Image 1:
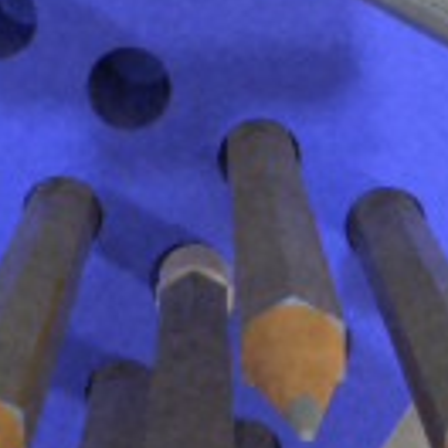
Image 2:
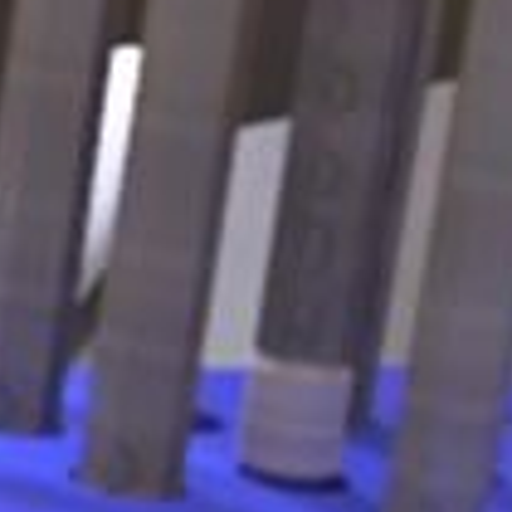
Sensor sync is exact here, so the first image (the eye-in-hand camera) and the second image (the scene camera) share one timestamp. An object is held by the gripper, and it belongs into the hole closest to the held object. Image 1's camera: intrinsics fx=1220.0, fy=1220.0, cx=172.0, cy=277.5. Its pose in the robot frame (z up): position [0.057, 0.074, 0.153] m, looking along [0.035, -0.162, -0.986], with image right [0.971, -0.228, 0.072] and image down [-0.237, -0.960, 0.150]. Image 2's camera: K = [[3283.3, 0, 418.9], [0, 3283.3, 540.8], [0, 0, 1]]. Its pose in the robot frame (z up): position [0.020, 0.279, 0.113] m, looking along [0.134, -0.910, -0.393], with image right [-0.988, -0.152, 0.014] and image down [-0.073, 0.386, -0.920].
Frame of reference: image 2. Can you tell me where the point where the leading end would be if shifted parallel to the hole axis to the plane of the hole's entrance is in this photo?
(283, 475)
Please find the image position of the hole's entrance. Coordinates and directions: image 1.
(189, 280)
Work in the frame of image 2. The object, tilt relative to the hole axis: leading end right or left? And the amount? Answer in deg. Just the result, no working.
0°
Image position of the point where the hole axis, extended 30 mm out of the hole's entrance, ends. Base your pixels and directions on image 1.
(184, 392)
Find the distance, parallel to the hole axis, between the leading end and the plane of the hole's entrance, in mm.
0.1 mm
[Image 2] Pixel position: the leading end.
(283, 473)
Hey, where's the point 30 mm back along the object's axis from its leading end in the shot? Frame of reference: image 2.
(349, 84)
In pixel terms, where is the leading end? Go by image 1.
(195, 275)
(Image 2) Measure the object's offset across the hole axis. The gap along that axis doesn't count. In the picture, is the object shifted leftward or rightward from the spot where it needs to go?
It's shifted leftward.
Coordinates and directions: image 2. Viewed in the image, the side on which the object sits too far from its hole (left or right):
Left
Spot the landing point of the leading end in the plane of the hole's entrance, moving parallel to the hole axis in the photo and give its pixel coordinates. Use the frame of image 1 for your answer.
(195, 275)
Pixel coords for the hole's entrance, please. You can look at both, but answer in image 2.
(294, 476)
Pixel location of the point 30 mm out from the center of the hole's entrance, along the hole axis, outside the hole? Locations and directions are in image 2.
(360, 87)
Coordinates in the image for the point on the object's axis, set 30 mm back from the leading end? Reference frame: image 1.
(192, 387)
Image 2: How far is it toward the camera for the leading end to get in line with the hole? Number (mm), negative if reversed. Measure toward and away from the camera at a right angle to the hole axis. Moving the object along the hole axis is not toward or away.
-0.3
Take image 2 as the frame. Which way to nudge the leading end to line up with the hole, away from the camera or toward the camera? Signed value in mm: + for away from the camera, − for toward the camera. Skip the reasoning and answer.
0.3
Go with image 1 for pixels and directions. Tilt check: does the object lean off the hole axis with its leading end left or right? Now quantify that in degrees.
0°
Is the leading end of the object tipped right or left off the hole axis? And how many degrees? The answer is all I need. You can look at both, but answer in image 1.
0°
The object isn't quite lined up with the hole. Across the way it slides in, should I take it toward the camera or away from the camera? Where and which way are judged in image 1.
away
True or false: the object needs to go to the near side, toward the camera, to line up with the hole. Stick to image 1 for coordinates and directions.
False
